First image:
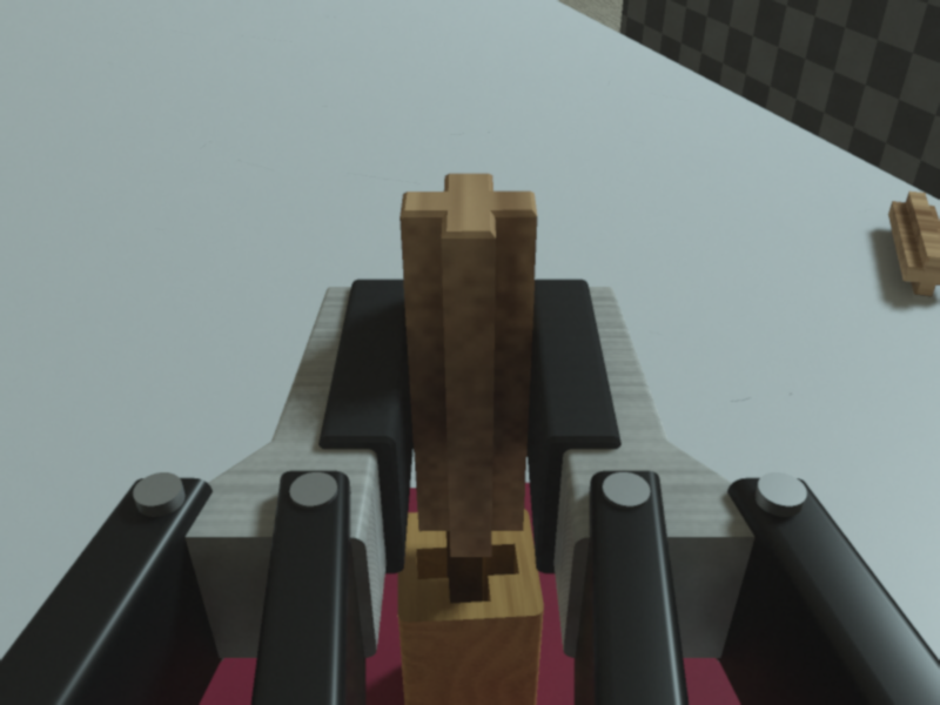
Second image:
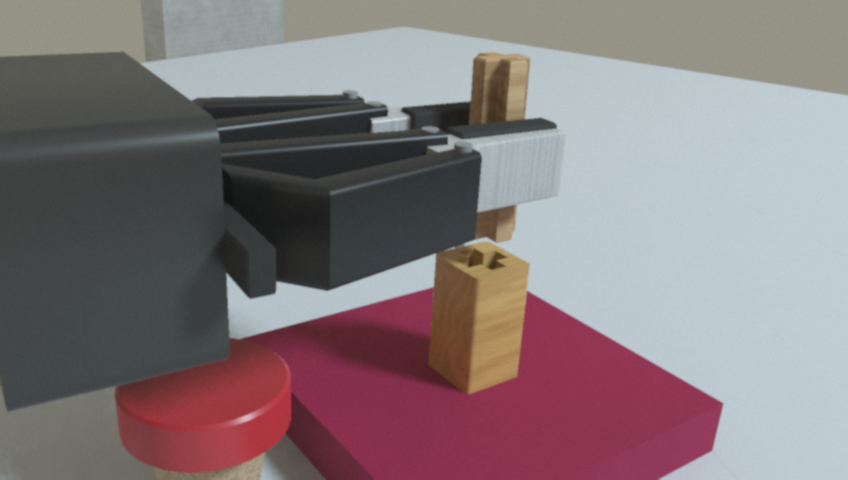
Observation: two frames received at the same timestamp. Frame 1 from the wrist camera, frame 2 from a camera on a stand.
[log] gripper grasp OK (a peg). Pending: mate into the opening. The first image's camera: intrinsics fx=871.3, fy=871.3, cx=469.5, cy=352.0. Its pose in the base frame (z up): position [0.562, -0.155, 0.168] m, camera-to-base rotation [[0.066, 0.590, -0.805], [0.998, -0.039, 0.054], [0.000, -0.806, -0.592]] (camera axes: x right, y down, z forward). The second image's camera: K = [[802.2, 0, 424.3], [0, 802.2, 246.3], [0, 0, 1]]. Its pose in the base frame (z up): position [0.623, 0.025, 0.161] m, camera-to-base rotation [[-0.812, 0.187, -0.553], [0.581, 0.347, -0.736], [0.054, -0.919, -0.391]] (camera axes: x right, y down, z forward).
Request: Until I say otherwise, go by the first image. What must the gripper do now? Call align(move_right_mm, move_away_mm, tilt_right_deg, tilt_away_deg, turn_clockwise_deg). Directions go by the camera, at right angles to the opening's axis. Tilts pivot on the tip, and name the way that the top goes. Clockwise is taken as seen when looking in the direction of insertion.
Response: align(-0.6, -0.9, 0, 1, -4)
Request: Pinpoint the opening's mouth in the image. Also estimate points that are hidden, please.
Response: (467, 561)
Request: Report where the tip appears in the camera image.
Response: (471, 518)
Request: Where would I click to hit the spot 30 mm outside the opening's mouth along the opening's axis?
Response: (466, 417)
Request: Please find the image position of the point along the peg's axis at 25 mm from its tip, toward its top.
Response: (470, 394)
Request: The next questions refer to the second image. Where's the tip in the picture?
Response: (488, 233)
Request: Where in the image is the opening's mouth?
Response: (482, 258)
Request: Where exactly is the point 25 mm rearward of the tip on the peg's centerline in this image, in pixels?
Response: (494, 156)
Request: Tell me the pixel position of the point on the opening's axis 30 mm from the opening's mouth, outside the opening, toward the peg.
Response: (490, 167)
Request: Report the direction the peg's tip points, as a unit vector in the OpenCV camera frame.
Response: [-0.04, 0.92, 0.39]
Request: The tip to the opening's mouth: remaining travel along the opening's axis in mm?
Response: 8.7 mm
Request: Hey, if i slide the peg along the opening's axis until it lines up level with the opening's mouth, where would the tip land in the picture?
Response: (486, 259)
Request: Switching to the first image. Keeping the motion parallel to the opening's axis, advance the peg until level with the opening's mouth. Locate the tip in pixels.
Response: (470, 556)
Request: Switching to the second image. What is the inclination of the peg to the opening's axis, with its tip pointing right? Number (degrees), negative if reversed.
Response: 1
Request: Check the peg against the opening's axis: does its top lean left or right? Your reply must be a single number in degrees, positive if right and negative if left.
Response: -1
